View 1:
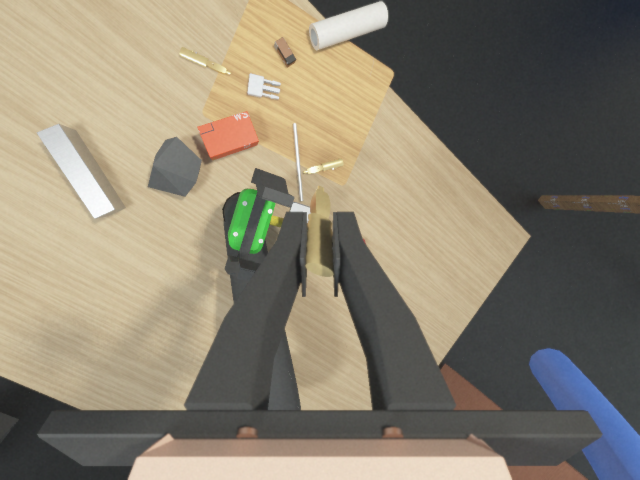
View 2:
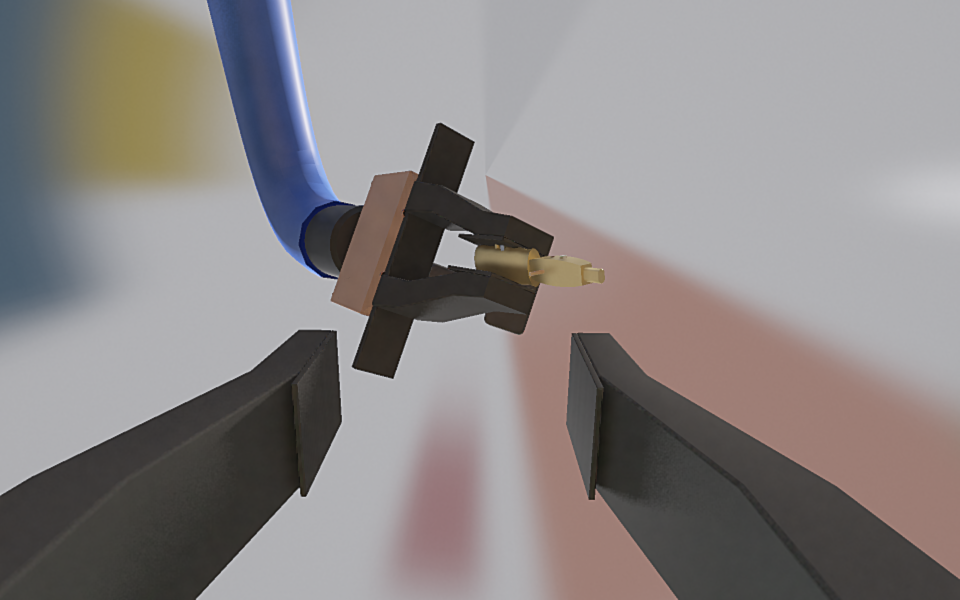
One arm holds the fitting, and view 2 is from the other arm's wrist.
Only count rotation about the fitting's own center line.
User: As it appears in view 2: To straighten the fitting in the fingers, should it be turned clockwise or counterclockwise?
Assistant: Clockwise
